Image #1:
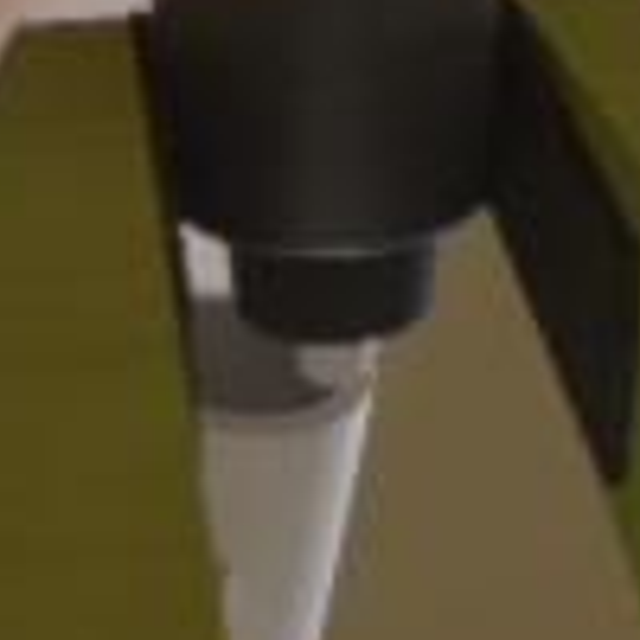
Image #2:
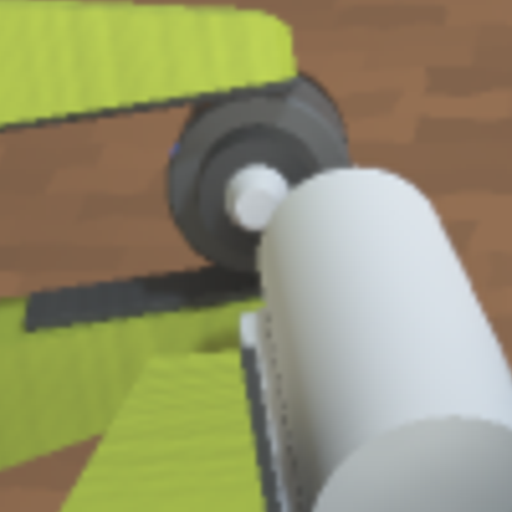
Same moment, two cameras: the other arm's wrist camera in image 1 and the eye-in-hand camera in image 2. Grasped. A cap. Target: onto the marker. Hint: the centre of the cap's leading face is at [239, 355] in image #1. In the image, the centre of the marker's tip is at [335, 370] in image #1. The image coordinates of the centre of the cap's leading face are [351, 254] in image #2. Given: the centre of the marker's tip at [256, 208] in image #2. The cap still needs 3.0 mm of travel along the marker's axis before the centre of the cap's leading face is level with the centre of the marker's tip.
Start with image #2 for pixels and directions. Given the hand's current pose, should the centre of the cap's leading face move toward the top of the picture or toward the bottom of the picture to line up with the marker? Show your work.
Leading end at [351, 254], marker at [256, 208]
Gap along the axis ≈ 3.0 mm
Pushed straight on, it lands at [350, 248]
Its miss has a component of 39.8 px toward the bottom of the picture
Scale that way ≈ 9.76 px/mm
Offset = 39.8 / 9.76 = 4.1 mm
Final answer: up
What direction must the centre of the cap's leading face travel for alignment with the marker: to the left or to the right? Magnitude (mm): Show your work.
Leading end at [351, 254], marker at [256, 208]
Gap along the axis ≈ 3.0 mm
Pushed straight on, it lands at [350, 248]
Its miss has a component of 94.3 px to the right
Scale that way ≈ 9.96 px/mm
Offset = 94.3 / 9.96 = 9.5 mm
Final answer: left, 9.5 mm
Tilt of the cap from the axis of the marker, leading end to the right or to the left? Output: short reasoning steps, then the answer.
Leading end at [351, 254]
30 mm back along its center line: [395, 390]
If it were straight, that would be at [363, 332]
The difference has a component of 33.7 px to the right
At about 12.26 px/mm, that's 33.7 / 12.26 = 2.7 mm
Its tail end leans asin(2.7 / 30) = 5° that way, so its leading end points to the left
Final answer: left
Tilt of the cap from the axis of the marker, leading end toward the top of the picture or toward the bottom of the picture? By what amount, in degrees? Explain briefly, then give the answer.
Leading end at [351, 254]
30 mm back along its center line: [395, 390]
If it were straight, that would be at [363, 332]
The difference has a component of 59.7 px toward the bottom of the picture
At about 11.76 px/mm, that's 59.7 / 11.76 = 5.1 mm
Its tail end leans asin(5.1 / 30) = 10° that way, so its leading end points toward the top of the picture
Final answer: up, 10 degrees
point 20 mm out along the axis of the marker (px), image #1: [342, 624]
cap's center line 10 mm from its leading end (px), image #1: [218, 475]
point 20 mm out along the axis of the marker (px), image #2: [251, 249]
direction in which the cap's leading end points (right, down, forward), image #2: [-0.04, -0.26, 0.97]
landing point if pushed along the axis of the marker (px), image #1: [237, 316]
